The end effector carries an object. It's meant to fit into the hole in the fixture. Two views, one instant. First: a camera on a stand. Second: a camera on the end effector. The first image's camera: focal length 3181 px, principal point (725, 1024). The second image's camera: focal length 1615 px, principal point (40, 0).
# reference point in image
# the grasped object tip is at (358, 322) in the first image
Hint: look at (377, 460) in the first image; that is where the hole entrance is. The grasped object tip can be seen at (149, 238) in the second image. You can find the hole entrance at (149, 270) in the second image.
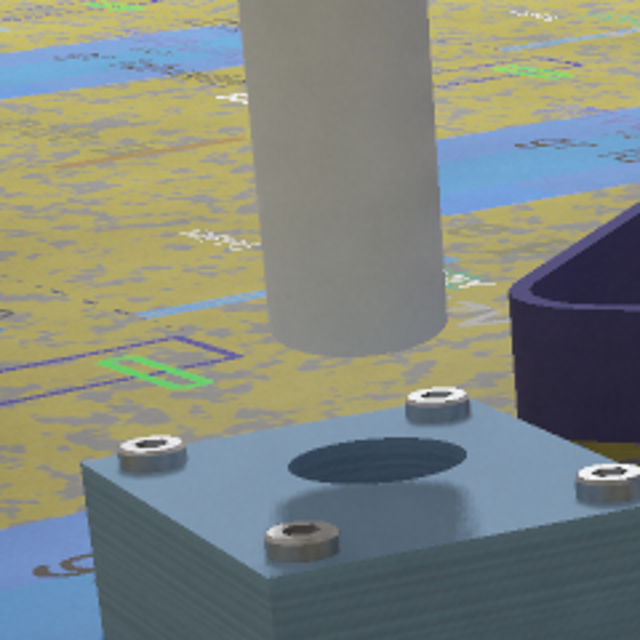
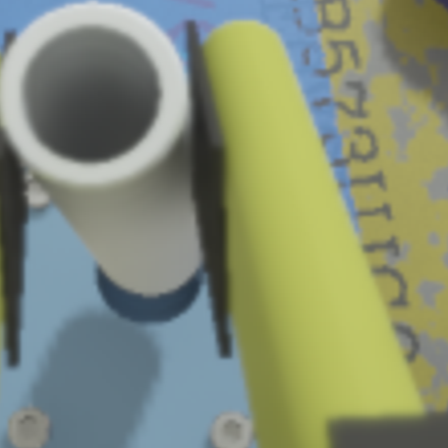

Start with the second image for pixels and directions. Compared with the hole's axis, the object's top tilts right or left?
left
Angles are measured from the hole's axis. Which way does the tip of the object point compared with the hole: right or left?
Right
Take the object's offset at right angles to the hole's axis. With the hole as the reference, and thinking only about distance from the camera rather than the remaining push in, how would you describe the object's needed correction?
Closer to the camera
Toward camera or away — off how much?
1.4 mm away from the camera.
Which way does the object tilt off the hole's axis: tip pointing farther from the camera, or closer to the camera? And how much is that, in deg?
farther, 10°
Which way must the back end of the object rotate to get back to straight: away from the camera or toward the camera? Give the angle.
Away from the camera, 10°
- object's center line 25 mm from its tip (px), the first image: (337, 56)
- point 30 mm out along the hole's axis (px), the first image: (347, 137)
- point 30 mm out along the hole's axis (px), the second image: (150, 212)
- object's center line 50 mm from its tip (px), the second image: (128, 187)
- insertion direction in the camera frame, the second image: [0.06, 0.42, 0.91]
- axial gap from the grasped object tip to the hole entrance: 12.9 mm
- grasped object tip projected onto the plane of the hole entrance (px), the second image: (149, 261)
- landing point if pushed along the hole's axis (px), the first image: (371, 457)
